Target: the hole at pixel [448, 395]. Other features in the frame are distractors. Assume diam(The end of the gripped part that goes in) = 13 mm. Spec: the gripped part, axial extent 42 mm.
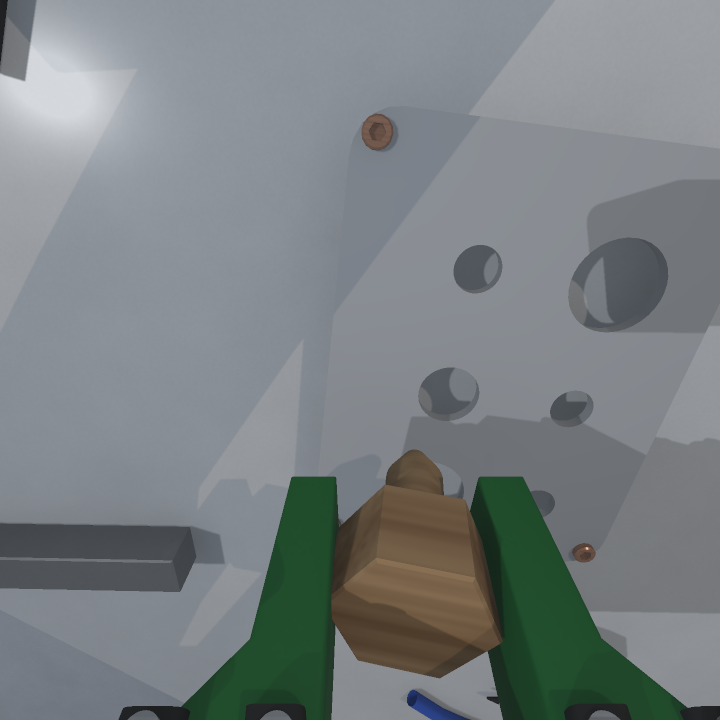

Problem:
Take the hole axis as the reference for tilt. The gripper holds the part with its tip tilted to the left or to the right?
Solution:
The tip is tilted to the right.
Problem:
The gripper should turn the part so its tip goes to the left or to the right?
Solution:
So the tip goes to the left.
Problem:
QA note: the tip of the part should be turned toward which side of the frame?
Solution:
Left
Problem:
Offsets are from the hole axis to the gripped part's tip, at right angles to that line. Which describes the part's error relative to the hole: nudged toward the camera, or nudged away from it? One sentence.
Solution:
It's nudged away from the camera.
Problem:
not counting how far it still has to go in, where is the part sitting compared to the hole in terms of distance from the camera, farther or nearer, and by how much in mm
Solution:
farther, 6.4 mm
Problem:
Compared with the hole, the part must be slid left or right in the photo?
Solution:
Right
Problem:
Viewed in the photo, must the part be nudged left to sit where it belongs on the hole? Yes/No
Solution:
No
